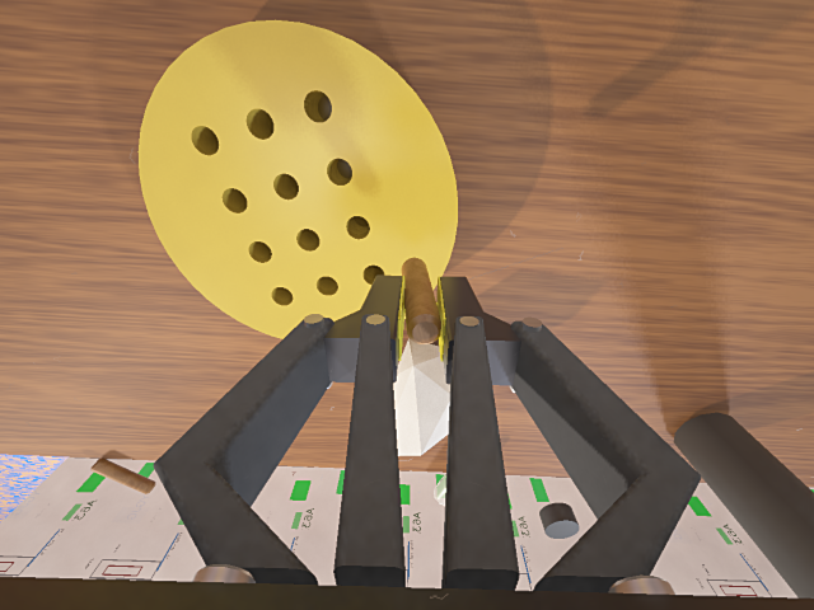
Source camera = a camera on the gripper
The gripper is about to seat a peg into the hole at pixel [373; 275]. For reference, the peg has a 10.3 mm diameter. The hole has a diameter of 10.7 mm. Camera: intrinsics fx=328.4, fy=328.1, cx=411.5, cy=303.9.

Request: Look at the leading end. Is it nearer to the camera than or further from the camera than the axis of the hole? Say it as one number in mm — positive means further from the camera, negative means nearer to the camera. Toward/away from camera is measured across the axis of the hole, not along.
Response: -15.7
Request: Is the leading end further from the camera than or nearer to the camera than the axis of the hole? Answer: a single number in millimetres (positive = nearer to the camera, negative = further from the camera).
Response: 15.7
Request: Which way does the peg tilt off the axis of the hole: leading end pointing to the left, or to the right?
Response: Left
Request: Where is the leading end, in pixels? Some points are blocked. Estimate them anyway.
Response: [413, 268]
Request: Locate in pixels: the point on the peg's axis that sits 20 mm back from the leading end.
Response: [417, 289]
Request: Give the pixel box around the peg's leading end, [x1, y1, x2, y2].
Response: [405, 259, 422, 276]
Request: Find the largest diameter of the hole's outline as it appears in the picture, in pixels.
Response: 22
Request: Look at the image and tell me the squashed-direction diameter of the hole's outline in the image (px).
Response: 20
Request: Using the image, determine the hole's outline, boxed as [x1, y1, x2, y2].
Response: [362, 265, 384, 285]
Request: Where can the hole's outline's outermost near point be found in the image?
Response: [375, 265]
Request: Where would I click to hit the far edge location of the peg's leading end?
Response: [412, 276]
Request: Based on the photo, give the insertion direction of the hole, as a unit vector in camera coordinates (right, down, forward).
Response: [0.00, -0.48, 0.88]
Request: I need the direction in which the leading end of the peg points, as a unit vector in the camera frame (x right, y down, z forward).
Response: [-0.06, -0.48, 0.87]
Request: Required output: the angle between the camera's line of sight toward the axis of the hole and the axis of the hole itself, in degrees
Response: 24.7
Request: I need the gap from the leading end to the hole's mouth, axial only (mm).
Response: 21.9
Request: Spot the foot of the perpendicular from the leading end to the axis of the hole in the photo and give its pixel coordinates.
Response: [368, 296]
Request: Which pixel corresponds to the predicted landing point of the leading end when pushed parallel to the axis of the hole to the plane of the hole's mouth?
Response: [413, 250]
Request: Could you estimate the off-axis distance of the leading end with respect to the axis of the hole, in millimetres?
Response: 23.1
